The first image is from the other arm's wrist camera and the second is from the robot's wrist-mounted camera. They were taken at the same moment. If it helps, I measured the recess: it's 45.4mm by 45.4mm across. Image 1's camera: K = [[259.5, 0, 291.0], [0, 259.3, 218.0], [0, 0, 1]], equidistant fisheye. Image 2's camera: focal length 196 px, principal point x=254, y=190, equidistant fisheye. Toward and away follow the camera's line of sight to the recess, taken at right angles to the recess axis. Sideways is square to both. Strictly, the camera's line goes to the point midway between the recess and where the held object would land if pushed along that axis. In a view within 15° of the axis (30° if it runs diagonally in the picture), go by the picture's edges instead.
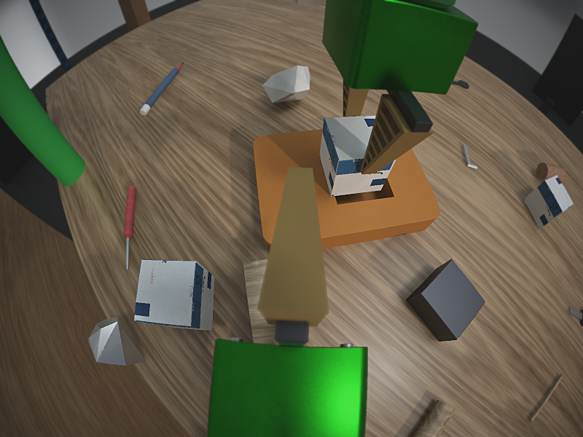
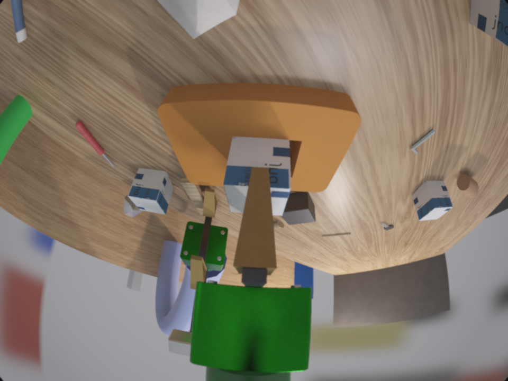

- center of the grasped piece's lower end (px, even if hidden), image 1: x=349, y=172
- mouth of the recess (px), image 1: x=358, y=175
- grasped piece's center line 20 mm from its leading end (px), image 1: x=354, y=155
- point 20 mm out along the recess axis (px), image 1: x=364, y=158
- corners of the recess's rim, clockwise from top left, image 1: x=323, y=155, x=375, y=151, x=394, y=196, x=337, y=204
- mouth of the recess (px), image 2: x=268, y=159
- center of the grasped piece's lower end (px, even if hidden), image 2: x=260, y=155
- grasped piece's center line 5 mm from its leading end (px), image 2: x=259, y=160
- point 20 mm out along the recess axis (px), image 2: x=267, y=180
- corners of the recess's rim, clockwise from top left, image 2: x=237, y=137, x=302, y=141, x=292, y=177, x=240, y=174
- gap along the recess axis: 0.1 mm
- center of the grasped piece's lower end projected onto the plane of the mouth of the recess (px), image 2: x=260, y=155
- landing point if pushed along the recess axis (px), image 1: x=349, y=172
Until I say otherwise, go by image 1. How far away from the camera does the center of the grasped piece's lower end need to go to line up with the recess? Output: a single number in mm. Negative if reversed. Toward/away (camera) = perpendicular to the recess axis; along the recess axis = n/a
-0.1
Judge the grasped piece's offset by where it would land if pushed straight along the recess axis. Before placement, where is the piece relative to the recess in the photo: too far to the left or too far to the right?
It's too far to the left.
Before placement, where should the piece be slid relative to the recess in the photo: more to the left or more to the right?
It should be slid more to the right.
